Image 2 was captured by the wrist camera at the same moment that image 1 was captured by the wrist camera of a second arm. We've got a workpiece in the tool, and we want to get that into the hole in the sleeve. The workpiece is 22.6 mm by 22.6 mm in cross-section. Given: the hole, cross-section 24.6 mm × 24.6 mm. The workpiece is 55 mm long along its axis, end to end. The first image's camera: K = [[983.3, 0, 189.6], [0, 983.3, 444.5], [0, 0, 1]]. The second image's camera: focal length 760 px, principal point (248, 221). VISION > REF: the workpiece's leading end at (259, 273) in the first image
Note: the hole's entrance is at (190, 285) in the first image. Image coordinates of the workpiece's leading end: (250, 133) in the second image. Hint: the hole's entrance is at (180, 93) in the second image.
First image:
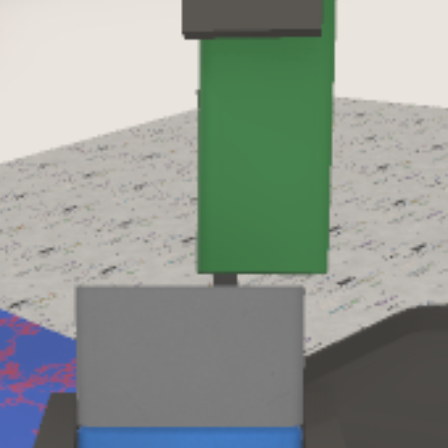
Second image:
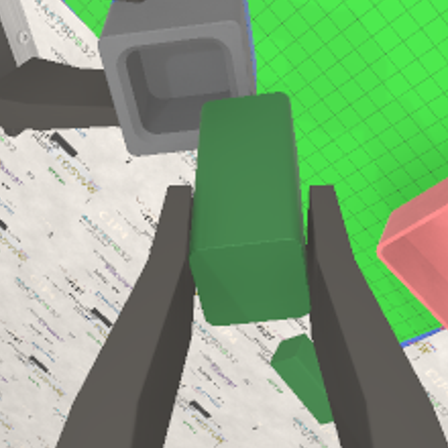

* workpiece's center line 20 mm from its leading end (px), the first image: (261, 160)
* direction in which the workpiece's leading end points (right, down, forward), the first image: [-0.01, 0.99, 0.16]
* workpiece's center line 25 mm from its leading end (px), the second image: (250, 193)
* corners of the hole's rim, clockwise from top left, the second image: (121, 55), (221, 43), (236, 129), (143, 139)
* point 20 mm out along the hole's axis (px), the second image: (174, 137)
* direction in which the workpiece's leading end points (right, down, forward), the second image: [0.00, -0.64, 0.76]
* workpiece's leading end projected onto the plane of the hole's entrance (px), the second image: (250, 128)
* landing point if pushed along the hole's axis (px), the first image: (259, 286)

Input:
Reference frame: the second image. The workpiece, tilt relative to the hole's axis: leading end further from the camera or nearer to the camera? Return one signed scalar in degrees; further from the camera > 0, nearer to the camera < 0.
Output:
-0.6

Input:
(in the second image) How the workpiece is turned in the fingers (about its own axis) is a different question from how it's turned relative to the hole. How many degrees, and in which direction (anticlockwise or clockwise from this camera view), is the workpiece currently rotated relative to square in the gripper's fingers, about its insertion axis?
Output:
8.5°, anticlockwise

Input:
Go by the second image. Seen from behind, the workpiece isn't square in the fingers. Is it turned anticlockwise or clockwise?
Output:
anticlockwise

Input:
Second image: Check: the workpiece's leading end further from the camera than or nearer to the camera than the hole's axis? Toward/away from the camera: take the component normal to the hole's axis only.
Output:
further

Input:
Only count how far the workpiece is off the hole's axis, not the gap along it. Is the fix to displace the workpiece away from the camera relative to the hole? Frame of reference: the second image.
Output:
No
